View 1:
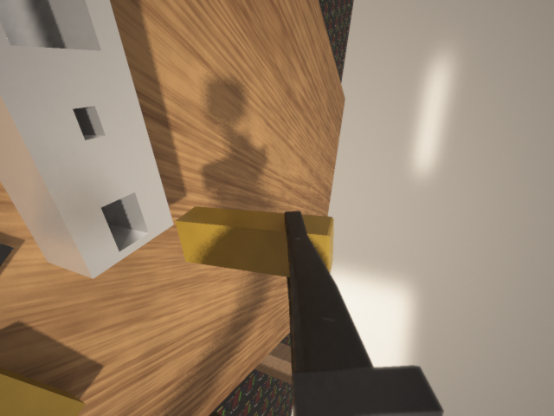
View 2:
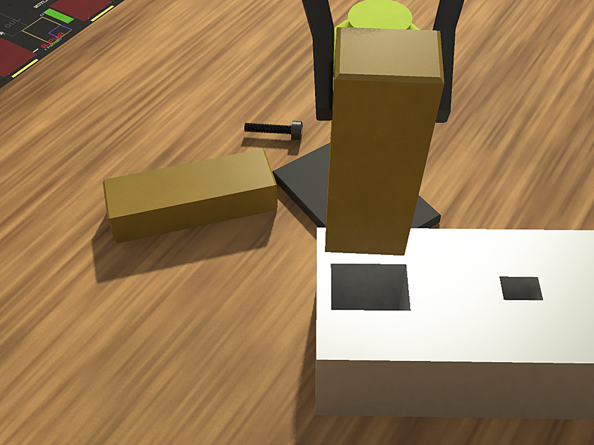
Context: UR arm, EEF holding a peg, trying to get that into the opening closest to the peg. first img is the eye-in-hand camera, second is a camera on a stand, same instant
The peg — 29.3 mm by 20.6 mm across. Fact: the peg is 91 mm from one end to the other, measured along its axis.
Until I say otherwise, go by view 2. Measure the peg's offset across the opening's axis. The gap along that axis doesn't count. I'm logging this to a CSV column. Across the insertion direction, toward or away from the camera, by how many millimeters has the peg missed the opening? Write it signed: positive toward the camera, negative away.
8.3
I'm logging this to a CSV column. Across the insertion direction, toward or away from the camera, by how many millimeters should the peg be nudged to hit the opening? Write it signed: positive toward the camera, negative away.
-8.3
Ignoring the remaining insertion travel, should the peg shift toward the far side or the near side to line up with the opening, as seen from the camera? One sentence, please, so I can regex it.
It should shift toward the far side.
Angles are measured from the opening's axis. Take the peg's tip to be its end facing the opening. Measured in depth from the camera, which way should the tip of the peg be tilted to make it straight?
Toward the camera
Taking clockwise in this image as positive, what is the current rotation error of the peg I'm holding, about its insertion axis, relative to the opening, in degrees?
+2°
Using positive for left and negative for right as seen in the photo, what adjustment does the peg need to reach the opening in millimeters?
-4.3 mm
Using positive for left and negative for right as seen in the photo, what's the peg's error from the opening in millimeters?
+4.3 mm
